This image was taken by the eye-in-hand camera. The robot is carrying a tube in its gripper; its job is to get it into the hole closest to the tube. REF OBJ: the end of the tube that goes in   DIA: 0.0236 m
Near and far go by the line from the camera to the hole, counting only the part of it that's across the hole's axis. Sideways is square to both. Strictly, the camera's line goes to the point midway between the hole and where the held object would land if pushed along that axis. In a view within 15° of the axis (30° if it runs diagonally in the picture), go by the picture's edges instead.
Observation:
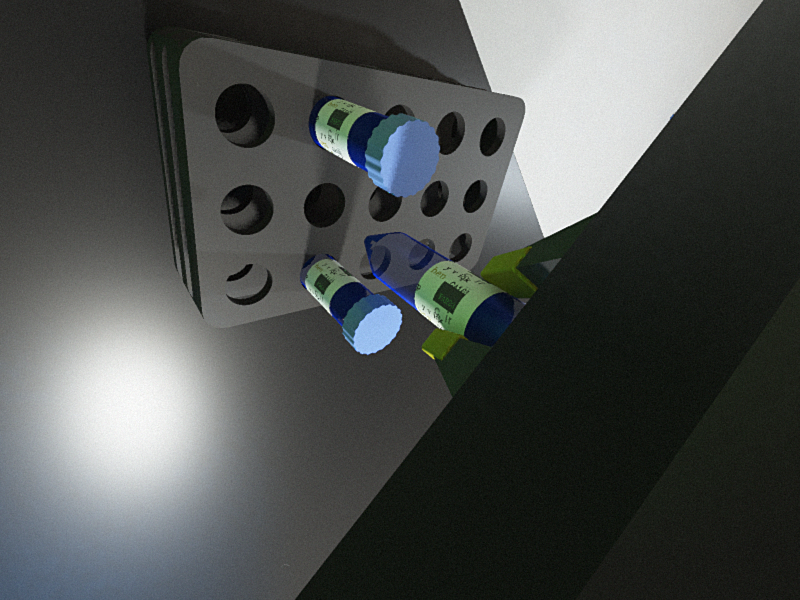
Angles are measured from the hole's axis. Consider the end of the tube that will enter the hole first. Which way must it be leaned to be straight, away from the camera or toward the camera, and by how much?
Toward the camera, 7°
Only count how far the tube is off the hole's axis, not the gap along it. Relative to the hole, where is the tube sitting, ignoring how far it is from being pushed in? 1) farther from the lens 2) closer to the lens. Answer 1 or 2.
1
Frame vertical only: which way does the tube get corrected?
Toward the top
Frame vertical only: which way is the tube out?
Toward the bottom
